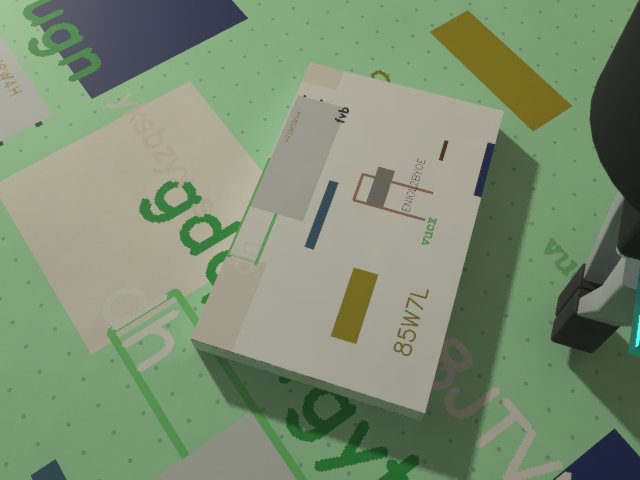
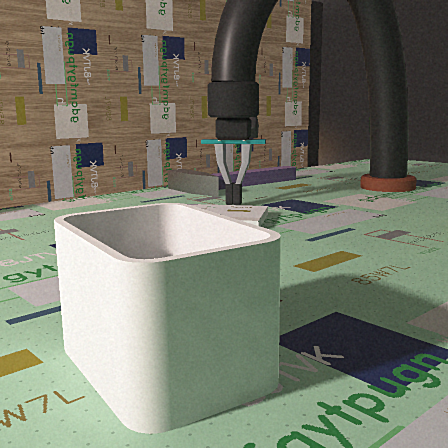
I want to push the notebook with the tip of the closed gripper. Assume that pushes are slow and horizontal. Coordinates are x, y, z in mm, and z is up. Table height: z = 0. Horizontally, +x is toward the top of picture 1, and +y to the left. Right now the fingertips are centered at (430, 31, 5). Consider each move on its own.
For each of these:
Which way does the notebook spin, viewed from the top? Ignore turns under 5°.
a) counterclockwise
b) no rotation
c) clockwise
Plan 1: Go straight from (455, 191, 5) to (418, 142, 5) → a
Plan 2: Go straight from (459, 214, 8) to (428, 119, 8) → a
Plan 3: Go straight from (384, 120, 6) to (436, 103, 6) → a
